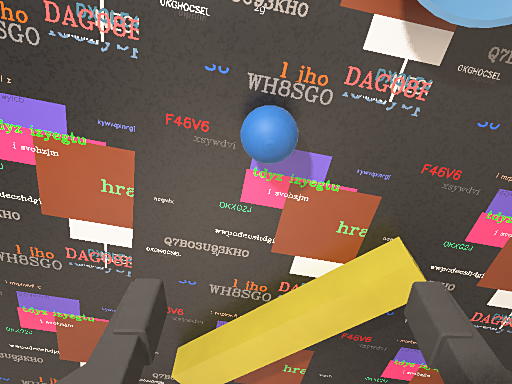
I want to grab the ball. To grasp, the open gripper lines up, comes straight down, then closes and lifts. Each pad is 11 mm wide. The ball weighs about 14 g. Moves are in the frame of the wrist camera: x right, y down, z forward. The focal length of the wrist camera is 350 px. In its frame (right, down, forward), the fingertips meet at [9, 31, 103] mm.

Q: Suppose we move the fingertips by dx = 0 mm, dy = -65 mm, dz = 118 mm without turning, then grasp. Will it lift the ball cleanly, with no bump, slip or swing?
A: Yes.
